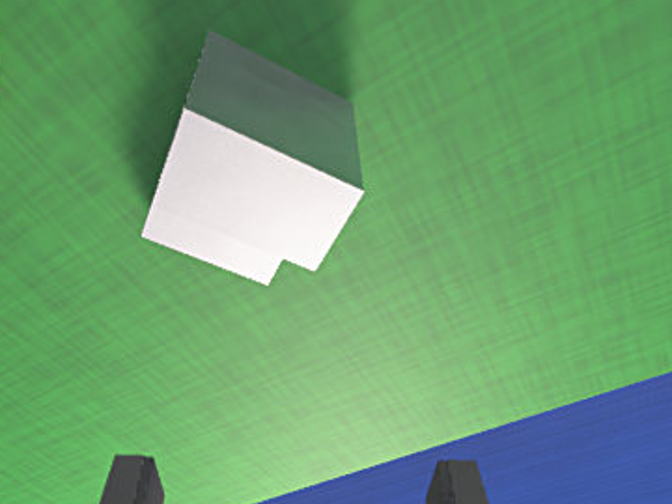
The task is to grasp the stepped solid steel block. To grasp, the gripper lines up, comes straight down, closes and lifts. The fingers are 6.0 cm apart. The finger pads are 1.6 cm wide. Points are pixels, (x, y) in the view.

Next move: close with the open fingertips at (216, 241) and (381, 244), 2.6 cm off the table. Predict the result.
The fingers miss it, and close on air.
